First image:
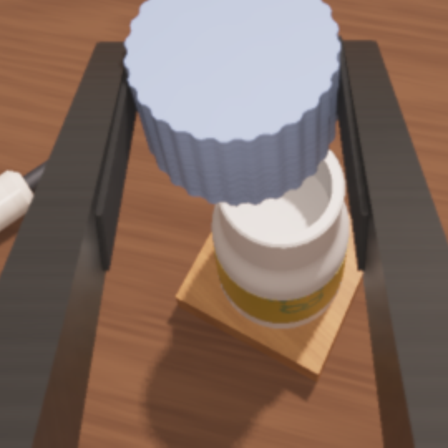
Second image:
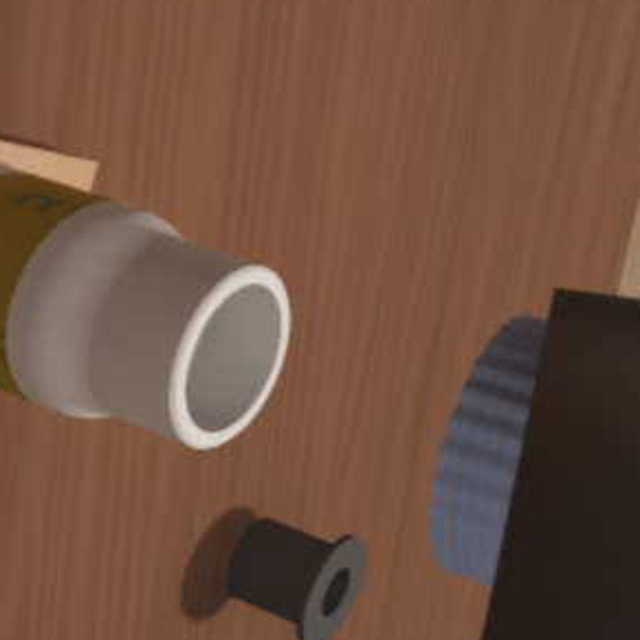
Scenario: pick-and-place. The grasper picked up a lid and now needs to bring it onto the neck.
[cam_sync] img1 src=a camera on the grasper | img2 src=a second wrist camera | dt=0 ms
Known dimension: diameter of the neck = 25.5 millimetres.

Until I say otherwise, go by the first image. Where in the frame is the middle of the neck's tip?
(280, 183)
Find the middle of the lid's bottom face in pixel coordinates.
(240, 115)
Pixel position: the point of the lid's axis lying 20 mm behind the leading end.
(231, 45)
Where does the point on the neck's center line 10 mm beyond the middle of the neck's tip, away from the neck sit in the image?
(280, 161)
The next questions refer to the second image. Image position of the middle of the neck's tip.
(236, 358)
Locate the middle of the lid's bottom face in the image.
(490, 441)
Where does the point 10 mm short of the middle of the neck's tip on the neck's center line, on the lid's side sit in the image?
(300, 381)
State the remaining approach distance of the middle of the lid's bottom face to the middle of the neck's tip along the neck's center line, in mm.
40.4 mm
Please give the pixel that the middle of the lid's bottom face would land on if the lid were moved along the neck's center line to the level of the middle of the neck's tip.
(202, 338)
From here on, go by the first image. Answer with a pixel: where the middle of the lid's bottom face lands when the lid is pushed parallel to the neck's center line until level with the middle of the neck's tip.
(247, 216)
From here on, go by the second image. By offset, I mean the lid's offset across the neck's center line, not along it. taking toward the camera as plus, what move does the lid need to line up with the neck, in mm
-9.2 mm
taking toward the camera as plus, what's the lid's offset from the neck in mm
+9.2 mm
